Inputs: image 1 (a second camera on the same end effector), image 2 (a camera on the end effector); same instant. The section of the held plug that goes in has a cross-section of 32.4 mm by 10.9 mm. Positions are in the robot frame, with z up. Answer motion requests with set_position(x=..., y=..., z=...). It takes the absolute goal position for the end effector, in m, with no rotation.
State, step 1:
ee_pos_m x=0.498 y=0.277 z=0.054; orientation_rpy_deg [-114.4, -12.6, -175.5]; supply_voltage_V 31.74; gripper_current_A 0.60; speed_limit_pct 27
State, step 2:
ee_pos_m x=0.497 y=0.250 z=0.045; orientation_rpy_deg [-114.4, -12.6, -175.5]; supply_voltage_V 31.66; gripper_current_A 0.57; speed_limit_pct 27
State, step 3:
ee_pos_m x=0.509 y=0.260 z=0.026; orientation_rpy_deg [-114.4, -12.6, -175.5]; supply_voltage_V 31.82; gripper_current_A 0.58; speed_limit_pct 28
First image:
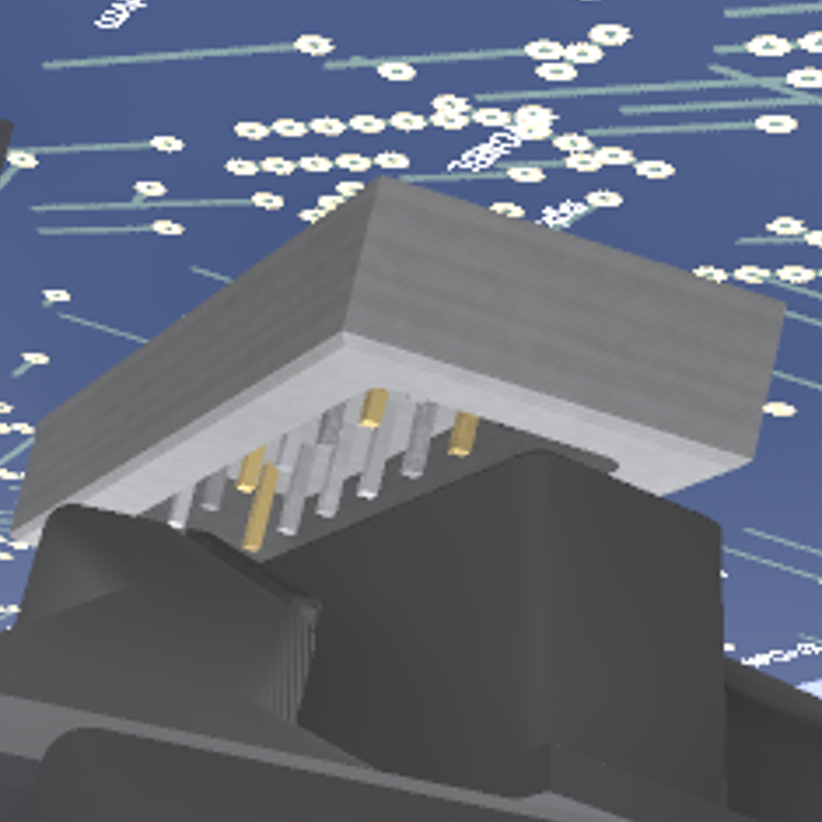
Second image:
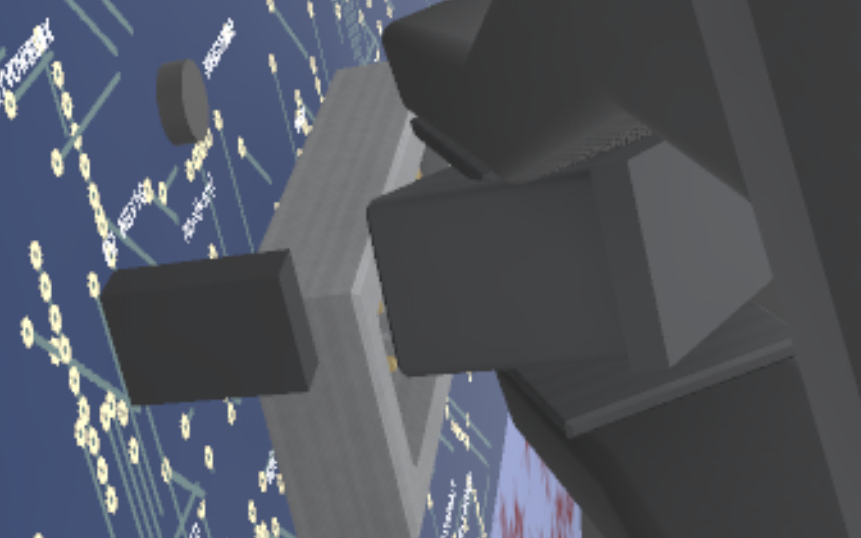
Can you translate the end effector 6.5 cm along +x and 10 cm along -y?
set_position(x=0.574, y=0.160, z=0.026)
